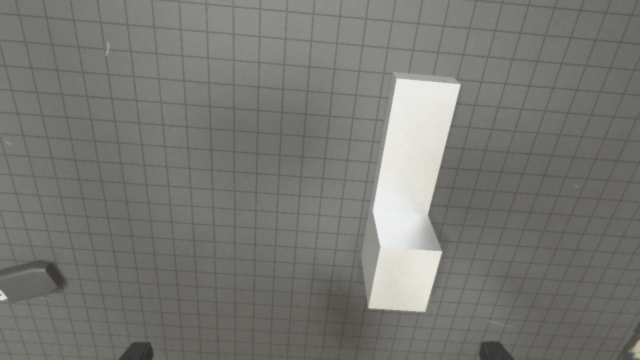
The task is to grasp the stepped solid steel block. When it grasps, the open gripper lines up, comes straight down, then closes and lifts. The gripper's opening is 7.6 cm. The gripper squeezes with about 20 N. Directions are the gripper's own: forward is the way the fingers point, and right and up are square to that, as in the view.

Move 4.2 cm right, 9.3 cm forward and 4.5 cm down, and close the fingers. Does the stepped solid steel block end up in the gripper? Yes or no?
Yes

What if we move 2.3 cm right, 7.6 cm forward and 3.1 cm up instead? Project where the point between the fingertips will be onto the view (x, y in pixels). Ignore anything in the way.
(382, 107)

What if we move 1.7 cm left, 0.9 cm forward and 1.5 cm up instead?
(243, 272)

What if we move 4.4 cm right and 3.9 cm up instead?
(550, 207)

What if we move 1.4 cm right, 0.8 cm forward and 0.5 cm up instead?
(373, 307)

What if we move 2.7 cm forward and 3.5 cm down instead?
(318, 354)

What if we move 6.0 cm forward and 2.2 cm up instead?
(316, 152)

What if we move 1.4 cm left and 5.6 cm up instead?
(234, 123)
